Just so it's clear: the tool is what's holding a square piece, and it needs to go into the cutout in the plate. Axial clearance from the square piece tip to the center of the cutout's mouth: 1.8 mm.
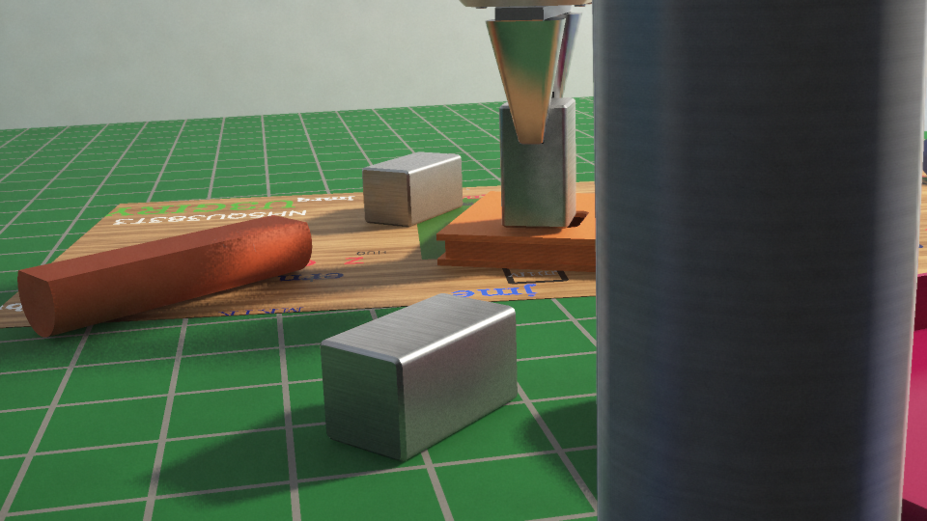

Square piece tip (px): [539, 221]
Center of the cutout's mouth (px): [547, 218]
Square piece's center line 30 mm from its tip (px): [538, 157]
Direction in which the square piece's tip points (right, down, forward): [0.03, 0.97, 0.26]
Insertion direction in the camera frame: [0.03, 0.97, 0.26]
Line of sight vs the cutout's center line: 77°
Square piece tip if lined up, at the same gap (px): [546, 214]
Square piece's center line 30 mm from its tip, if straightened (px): [538, 157]
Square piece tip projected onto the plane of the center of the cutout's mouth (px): [539, 224]
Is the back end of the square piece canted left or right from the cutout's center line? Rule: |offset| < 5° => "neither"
neither
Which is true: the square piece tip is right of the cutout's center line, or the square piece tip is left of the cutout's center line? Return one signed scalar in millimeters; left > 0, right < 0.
3.5
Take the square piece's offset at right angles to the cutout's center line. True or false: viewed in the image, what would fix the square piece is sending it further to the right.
True
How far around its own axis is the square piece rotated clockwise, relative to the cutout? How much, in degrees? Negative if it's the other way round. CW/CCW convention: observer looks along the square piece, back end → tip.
-3
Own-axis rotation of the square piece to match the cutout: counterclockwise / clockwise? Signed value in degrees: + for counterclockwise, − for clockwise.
-3
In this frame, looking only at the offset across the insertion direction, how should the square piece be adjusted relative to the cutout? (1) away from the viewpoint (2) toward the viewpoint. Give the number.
1
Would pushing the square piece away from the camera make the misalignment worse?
No
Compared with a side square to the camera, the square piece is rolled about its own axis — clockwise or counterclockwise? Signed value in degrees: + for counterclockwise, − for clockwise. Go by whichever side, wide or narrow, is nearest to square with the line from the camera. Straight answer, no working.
-10
